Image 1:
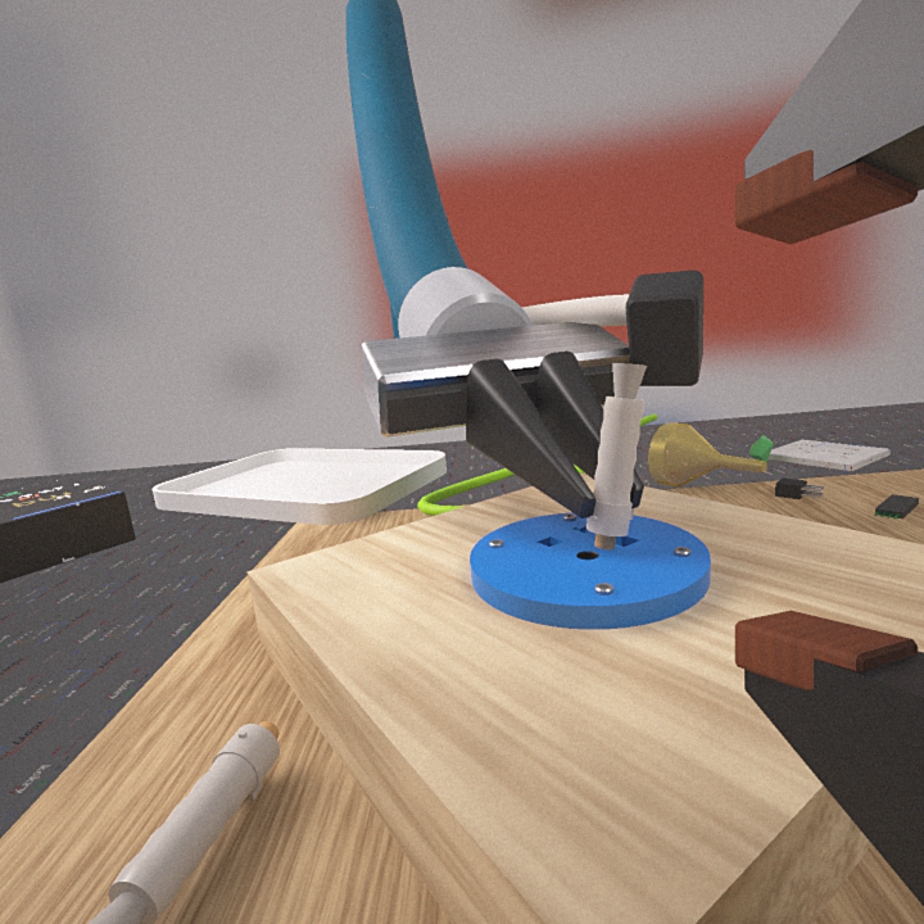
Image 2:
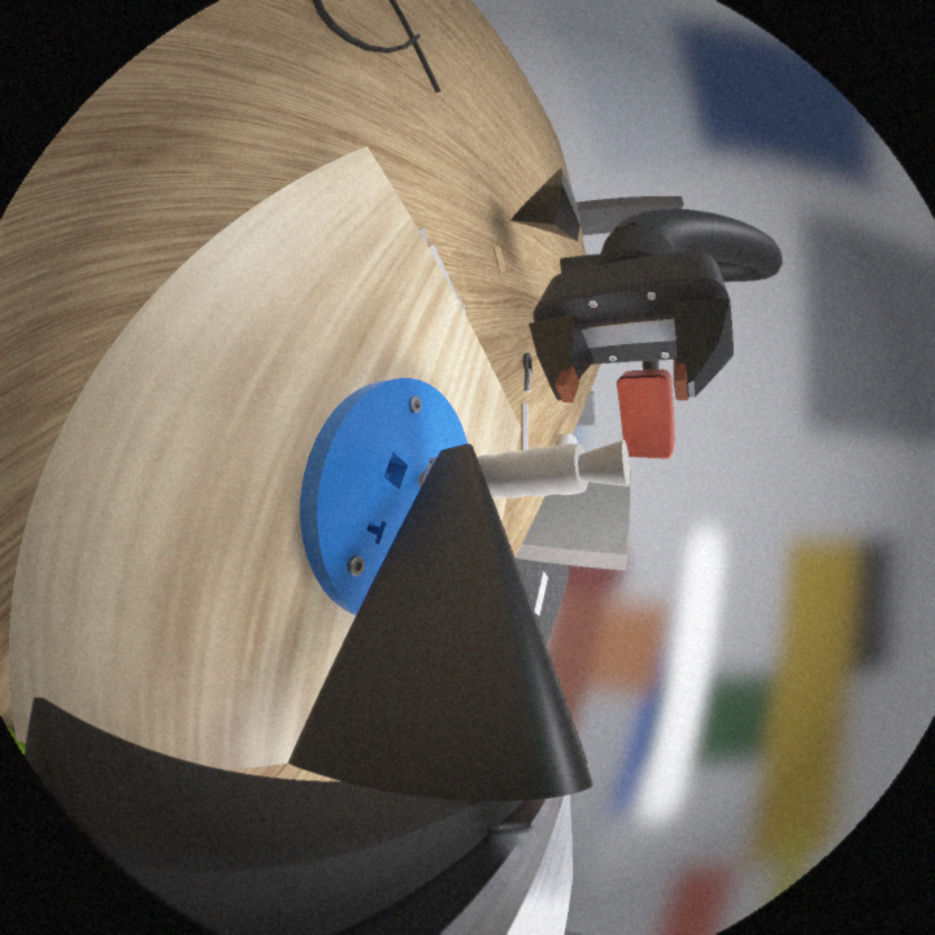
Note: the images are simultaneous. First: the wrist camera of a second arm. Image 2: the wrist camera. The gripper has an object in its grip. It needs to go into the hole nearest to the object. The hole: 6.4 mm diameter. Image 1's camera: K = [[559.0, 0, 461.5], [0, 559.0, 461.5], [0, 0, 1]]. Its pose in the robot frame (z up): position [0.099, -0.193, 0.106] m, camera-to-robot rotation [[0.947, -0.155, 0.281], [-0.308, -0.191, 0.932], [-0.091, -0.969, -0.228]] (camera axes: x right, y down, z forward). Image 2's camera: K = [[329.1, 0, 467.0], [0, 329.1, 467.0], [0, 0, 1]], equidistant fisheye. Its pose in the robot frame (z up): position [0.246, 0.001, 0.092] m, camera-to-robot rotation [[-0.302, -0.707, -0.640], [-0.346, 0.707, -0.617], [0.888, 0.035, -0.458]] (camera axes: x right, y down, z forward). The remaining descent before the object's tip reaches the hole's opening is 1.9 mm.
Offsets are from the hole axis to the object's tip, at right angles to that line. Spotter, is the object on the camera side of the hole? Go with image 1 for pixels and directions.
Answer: No

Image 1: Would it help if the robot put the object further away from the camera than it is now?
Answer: No

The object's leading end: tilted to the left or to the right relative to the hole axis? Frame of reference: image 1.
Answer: Left

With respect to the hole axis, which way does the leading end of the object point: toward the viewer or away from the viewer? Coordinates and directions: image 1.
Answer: Toward

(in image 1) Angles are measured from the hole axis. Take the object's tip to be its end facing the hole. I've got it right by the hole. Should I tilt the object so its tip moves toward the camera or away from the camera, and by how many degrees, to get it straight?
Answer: Tip away from the camera, 6°

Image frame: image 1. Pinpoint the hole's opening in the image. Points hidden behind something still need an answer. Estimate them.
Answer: (587, 555)

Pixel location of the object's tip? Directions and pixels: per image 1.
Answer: (604, 546)

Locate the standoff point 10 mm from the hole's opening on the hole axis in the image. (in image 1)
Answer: (586, 524)

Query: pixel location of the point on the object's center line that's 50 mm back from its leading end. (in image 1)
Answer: (626, 384)

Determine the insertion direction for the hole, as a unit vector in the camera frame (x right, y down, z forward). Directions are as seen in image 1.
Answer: [0.09, 0.97, 0.23]

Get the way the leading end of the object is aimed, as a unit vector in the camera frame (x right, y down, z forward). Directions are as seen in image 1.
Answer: [-0.09, 0.98, 0.16]

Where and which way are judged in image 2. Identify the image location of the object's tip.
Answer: (425, 482)

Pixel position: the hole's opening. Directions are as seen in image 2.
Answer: (426, 496)

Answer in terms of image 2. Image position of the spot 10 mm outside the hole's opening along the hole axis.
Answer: (454, 499)

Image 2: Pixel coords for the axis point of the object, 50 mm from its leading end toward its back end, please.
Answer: (599, 465)

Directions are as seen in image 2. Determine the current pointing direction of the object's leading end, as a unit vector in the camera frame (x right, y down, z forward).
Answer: [-0.81, 0.09, 0.58]

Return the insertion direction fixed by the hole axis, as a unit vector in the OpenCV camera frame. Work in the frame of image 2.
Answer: [-0.89, -0.03, 0.46]

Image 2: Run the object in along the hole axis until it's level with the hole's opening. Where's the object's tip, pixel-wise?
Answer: (419, 481)

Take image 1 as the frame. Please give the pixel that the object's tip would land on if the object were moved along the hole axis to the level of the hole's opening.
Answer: (604, 552)

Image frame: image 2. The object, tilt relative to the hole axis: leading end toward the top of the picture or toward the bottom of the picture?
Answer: Down

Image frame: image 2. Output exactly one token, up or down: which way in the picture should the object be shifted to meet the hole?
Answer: down

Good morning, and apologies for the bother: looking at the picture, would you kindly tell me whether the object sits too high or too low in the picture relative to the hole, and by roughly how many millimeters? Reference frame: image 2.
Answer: Too high, by 4 mm
